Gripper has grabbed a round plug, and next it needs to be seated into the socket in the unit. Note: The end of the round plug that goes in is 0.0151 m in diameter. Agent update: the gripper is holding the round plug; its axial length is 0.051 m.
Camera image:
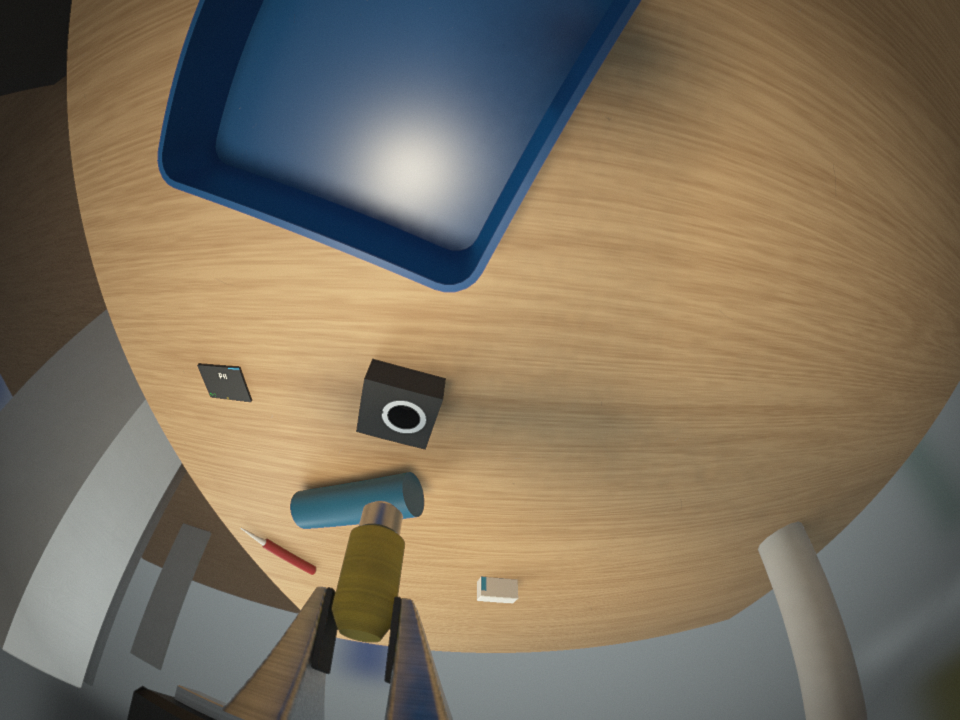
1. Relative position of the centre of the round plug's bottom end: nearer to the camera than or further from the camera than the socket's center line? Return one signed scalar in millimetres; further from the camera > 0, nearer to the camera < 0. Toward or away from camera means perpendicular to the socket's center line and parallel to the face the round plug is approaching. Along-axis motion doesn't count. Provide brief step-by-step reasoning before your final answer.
Tip at [383, 509], socket at [403, 417]
Gap along the axis ≈ 50.9 mm
Pushed straight in, it lands at [403, 417]
Its miss has a component of 0.2 px nearer to the camera
Scale that way ≈ 1.51 px/mm
Offset = 0.2 / 1.51 = 0.1 mm
Final answer: -0.1

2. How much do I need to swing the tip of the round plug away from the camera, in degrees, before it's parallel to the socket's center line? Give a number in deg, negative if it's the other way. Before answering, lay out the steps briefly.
If it were straight, the round plug would be seen about 59° from end-on
It's seen about 55° from end-on
Its back end leans 59 - 55 = 4° nearer to the camera, so its tip points further from the camera
Final answer: -4

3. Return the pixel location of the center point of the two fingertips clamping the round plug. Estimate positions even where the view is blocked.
[367, 597]

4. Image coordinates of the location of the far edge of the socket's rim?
[401, 428]

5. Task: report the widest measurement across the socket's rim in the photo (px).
34 px

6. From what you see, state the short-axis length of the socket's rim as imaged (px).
24 px

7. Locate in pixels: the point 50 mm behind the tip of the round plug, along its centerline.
[360, 634]

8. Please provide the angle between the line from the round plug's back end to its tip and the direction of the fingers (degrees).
6°

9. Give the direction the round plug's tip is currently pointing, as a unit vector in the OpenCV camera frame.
[0.00, -0.52, 0.86]

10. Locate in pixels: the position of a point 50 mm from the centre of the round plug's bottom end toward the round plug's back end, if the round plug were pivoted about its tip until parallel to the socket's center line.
[360, 637]
